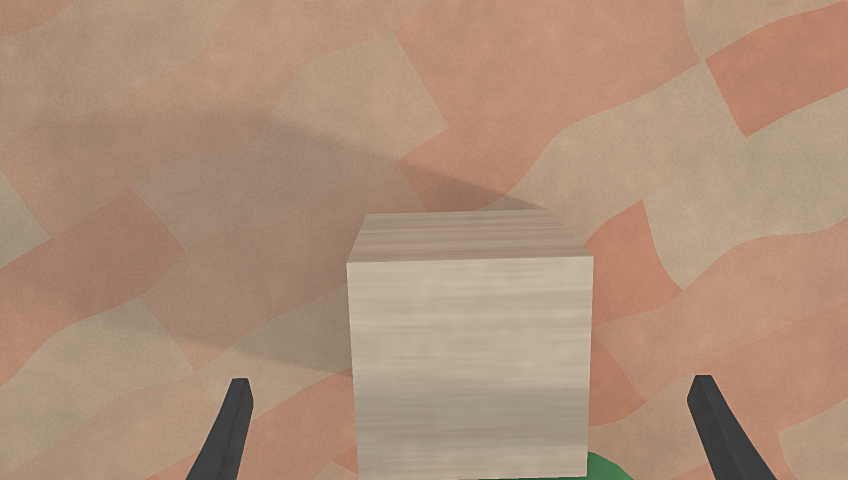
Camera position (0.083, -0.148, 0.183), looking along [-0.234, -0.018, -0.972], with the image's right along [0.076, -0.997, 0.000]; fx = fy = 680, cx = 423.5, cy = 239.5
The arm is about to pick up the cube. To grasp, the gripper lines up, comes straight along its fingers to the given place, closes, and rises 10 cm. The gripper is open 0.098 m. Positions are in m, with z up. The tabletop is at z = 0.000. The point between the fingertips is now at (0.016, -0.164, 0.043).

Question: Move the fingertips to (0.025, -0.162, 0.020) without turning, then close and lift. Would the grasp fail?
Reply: No.

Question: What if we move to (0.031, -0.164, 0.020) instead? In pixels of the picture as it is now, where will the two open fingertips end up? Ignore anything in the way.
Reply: (274, 294) and (666, 291)

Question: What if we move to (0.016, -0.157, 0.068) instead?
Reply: (177, 447) and (702, 443)

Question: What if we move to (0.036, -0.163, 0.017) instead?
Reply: (274, 268) and (661, 266)

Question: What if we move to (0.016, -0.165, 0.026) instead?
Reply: (271, 359) and (667, 356)

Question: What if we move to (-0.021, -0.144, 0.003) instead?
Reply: (212, 441) and (548, 439)

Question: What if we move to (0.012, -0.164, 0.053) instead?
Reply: (239, 426) and (706, 423)

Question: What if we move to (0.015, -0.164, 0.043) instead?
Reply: (250, 395) and (689, 392)

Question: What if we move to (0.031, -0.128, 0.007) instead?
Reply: (151, 269) and (517, 266)
